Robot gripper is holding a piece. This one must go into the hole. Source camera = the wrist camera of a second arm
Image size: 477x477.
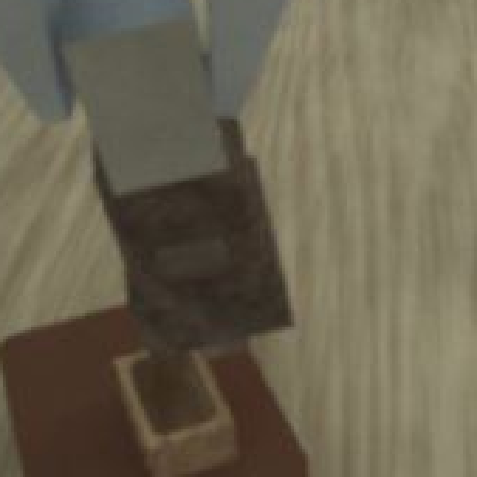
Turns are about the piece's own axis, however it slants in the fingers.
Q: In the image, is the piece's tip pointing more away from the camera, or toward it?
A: Away
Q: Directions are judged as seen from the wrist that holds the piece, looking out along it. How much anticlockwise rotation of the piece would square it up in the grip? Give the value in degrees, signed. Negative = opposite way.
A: -8
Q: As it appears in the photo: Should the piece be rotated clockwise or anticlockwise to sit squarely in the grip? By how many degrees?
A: 8° clockwise
